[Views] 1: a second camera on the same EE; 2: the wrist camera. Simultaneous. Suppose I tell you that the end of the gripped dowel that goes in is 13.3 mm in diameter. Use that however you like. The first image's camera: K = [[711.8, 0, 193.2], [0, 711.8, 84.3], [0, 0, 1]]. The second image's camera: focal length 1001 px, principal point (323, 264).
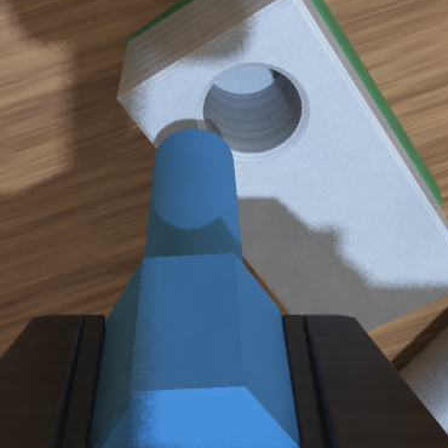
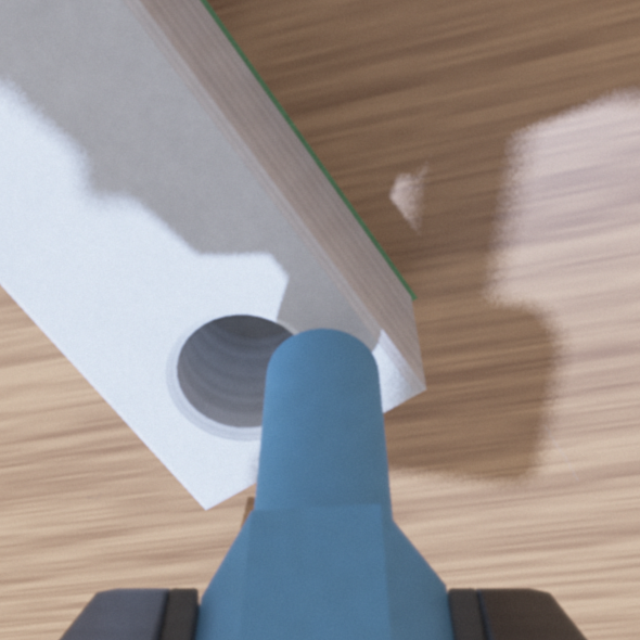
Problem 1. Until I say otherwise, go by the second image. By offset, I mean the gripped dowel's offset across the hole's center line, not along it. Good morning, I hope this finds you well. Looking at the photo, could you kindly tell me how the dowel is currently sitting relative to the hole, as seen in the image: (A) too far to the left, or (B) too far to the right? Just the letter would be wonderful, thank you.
B
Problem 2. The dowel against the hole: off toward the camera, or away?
toward the camera
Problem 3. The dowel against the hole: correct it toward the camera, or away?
away
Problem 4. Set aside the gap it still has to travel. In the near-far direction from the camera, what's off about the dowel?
It's too near the camera.
